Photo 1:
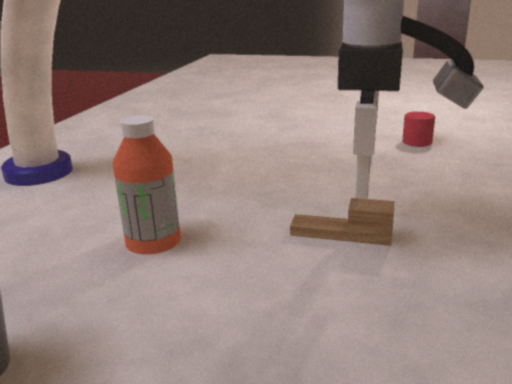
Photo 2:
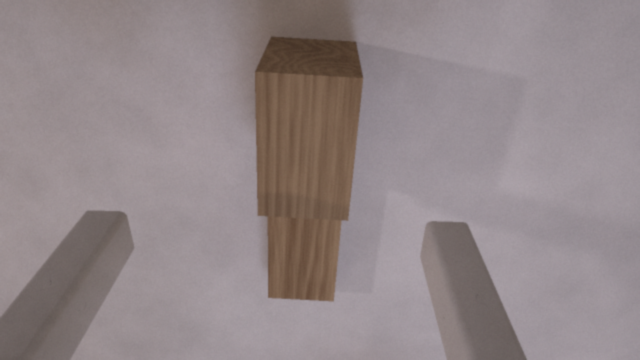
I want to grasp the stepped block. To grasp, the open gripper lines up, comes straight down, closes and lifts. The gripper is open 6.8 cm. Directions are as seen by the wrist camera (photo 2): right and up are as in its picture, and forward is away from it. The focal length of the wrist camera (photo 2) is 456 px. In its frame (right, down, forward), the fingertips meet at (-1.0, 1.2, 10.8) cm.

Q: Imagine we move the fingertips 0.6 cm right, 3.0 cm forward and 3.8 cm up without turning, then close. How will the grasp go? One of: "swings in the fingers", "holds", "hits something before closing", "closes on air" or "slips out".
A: holds

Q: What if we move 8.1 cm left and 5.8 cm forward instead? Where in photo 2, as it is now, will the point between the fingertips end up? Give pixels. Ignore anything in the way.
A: (67, 214)

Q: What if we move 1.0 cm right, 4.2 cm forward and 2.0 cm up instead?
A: (321, 157)

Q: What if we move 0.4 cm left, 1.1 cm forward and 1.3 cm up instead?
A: (263, 178)
